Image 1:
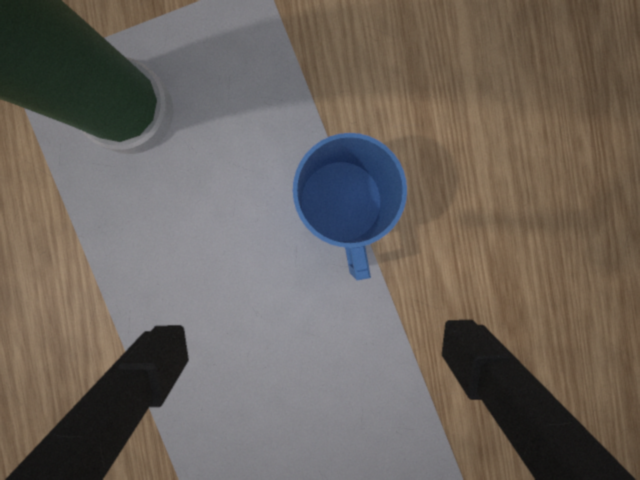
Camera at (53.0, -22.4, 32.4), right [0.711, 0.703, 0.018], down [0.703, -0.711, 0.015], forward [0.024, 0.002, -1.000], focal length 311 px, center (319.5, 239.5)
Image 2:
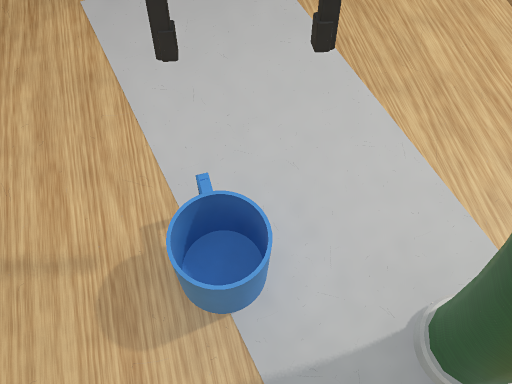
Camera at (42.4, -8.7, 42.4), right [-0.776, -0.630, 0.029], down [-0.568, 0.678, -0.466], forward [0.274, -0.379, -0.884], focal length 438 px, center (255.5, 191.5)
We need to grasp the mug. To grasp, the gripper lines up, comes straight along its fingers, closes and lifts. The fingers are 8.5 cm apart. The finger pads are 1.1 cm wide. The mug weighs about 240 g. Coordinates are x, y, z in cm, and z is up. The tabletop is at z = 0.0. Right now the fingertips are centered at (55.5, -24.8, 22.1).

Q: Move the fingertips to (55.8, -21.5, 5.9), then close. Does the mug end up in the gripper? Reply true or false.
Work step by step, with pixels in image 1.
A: Open fingertips: (295, 251) and (394, 249)
Their height above the table: 5.9 cm
Way in: clear.
The fingers overlap it by 1.6 cm from their tips.
Width at the pads: 2.6 cm
Once gripped, the pads press on it head-on.
Weight: about 240 g
Center of mass: (345, 204)
The pads can hold that.
Answer: true

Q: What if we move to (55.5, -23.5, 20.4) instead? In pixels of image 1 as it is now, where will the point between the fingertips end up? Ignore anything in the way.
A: (339, 302)

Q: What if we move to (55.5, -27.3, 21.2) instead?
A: (267, 381)

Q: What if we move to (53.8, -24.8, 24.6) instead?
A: (267, 327)

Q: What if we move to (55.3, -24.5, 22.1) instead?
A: (318, 330)

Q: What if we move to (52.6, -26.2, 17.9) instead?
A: (249, 287)

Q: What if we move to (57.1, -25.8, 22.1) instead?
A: (329, 394)

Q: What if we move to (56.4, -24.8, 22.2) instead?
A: (335, 361)

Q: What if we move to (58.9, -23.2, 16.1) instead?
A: (382, 324)
